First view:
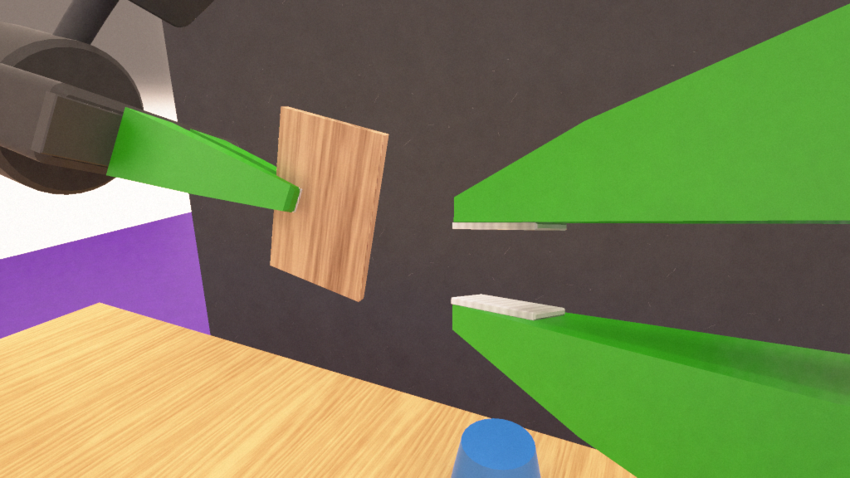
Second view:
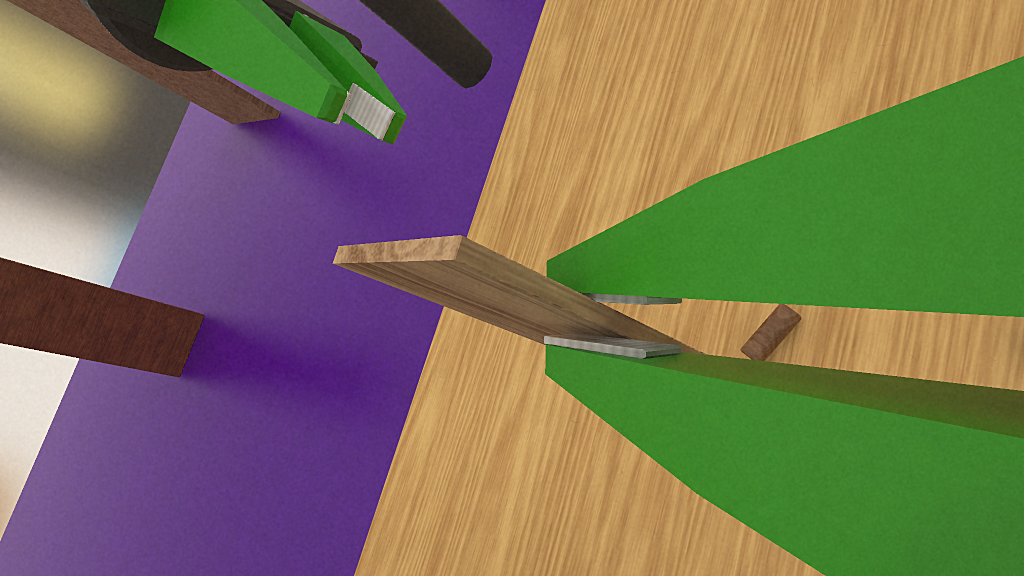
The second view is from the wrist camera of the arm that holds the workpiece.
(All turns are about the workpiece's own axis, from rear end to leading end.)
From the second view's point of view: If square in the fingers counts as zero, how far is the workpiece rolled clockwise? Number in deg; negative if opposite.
19
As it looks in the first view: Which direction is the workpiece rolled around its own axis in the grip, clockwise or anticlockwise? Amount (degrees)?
19 deg anticlockwise
